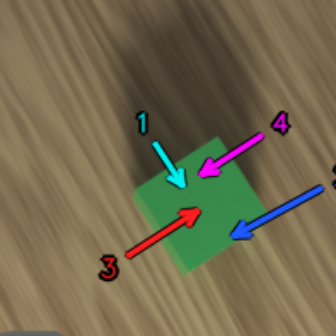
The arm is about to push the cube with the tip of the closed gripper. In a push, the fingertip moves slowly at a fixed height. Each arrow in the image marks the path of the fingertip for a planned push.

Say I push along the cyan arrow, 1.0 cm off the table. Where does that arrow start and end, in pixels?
From (155, 143) to (182, 185)

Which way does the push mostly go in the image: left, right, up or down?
down

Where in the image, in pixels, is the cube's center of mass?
(199, 208)

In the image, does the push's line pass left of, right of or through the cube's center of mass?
Through it

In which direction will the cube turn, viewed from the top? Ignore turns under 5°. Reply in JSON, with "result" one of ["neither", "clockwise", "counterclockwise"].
{"result": "neither"}
